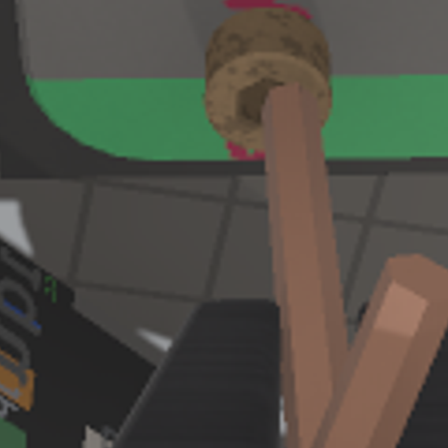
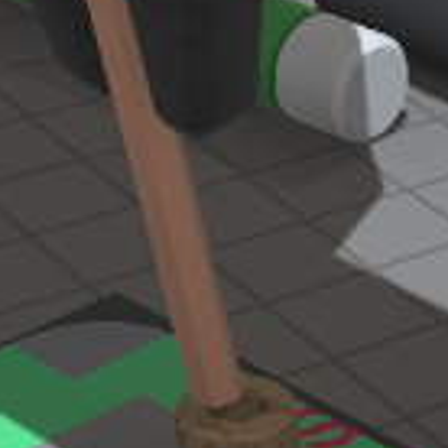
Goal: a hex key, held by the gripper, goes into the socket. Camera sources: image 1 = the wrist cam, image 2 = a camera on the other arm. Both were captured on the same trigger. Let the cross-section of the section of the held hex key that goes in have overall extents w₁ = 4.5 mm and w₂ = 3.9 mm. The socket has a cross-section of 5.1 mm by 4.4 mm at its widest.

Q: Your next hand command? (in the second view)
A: Swing the hex key's rear end 8 degrees right and 4 degrees to the far side, pivoting on its tip. Roll it 19 degrees counterclockwise, as seen from its rear end. Move the hex key 1.5 mm right and 1.0 mm to the near side. Then push it straight in.
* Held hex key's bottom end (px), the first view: (289, 104)
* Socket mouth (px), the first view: (268, 106)
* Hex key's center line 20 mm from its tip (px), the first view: (303, 245)
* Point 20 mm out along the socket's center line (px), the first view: (268, 282)
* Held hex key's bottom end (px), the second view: (218, 394)
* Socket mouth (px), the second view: (236, 404)
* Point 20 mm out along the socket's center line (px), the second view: (223, 187)
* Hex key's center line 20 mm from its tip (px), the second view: (166, 190)
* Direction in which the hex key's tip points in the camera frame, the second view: [0.10, 0.74, 0.66]
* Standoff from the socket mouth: 0.5 mm
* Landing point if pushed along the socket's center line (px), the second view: (218, 399)
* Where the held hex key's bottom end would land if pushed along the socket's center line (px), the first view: (289, 100)
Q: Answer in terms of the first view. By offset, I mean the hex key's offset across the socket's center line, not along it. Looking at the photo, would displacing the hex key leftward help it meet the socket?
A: Yes
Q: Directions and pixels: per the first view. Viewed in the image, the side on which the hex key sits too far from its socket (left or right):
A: Right
